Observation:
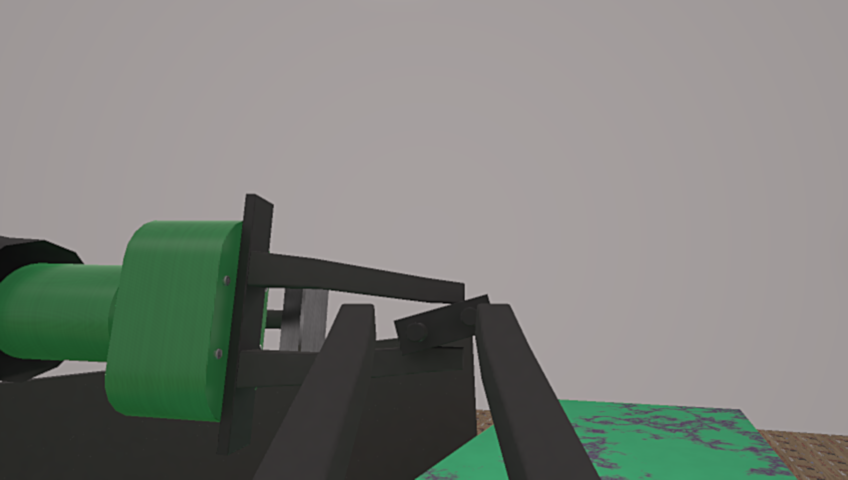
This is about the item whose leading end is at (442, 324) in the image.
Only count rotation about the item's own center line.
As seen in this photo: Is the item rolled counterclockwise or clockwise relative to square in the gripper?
Counterclockwise
